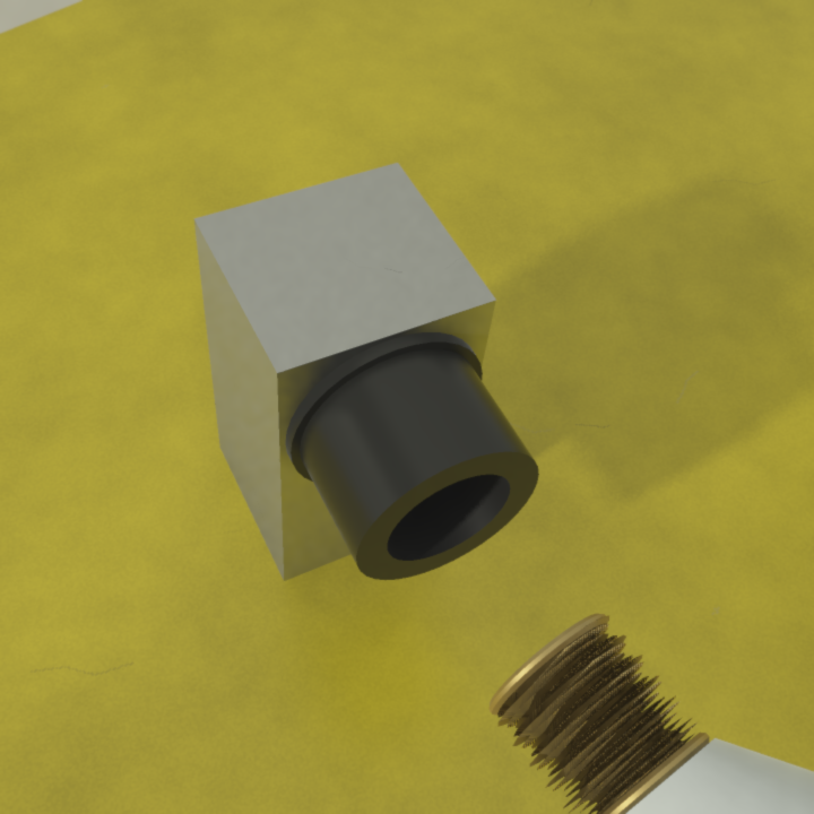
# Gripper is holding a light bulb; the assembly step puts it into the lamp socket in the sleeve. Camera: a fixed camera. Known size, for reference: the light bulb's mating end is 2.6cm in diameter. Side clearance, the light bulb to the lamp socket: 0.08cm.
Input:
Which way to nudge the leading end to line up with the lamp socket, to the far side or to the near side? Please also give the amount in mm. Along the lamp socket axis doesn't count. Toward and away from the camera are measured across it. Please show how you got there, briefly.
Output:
Leading end at (545, 659), lamp socket at (449, 518)
Gap along the axis ≈ 37.9 mm
Pushed straight in, it lands at (439, 483)
Its miss has a component of 35.6 px to the near side
Scale that way ≈ 2.2 px/mm
Offset = 35.6 / 2.2 = 16.2 mm
Answer: Far side, 16.2 mm
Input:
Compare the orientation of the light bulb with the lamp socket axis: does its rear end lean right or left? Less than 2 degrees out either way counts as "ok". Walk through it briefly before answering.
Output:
Leading end at (545, 659)
20 mm back along its center line: (626, 759)
If it were straight, that would be at (610, 768)
The difference has a component of 18.1 px right
At about 6.32 px/mm, that's 18.1 / 6.32 = 2.9 mm
Its rear end leans asin(2.9 / 20) = 8° that way, so its leading end points left
Answer: Right
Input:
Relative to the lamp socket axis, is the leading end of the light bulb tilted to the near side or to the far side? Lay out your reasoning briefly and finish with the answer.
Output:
If it were straight, the light bulb would be seen about 75° from end-on
It's seen about 82° from end-on
Its rear end leans 82 - 75 = 7° to the far side, so its leading end points to the near side
Answer: Near side
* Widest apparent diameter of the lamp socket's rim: 139 px
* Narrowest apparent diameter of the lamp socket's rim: 57 px
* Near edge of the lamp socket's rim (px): (433, 493)
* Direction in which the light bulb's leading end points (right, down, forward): [-0.59, -0.70, 0.39]
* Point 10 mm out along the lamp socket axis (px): (473, 559)
